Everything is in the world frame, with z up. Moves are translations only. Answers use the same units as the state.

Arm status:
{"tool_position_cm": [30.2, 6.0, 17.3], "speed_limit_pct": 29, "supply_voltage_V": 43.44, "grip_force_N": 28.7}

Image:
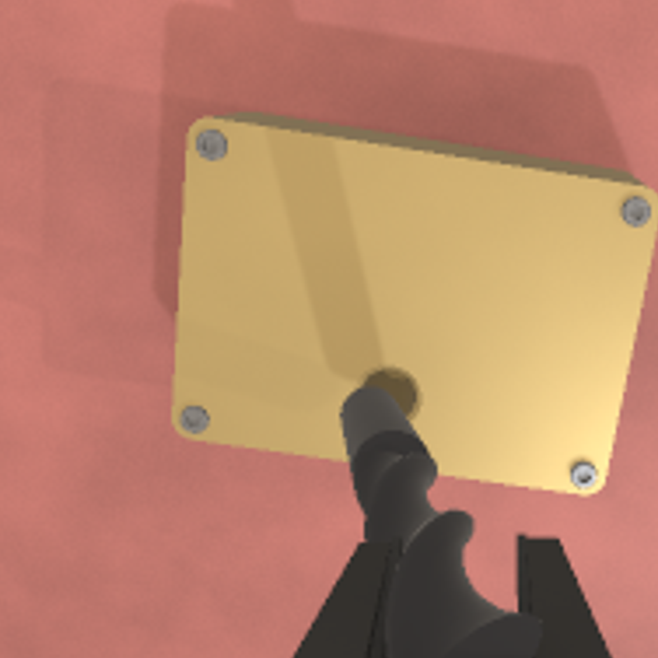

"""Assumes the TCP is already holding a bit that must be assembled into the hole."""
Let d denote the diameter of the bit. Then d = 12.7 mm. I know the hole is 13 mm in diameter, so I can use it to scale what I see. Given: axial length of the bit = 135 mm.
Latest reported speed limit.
29%
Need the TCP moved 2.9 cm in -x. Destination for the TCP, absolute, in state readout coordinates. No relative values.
[27.3, 6.0, 17.3]
